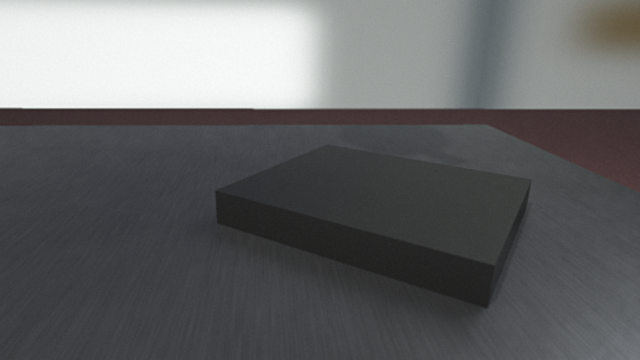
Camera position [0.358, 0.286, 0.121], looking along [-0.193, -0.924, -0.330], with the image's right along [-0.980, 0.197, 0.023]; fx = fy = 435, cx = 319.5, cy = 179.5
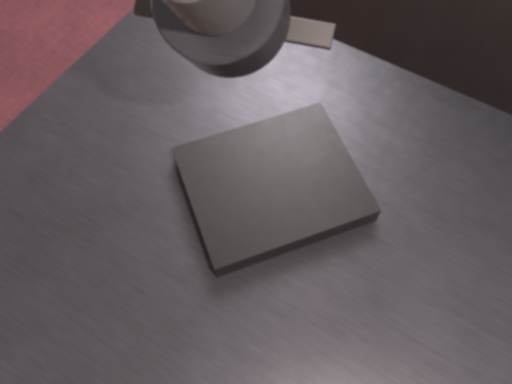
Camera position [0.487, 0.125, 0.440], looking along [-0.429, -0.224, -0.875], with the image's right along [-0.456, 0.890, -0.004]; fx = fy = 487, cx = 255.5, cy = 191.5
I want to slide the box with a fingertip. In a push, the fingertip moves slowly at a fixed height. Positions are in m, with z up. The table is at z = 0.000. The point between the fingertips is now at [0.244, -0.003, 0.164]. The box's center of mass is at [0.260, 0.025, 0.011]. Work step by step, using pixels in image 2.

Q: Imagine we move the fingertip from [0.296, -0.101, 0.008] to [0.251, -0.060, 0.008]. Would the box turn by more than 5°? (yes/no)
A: Center of mass: [272, 183]
Path: [149, 164] to [204, 147]
Looking along the push, its line passes 0.069 m left of the center of mass.
Pushing on the left turns it clockwise.
Answer: yes
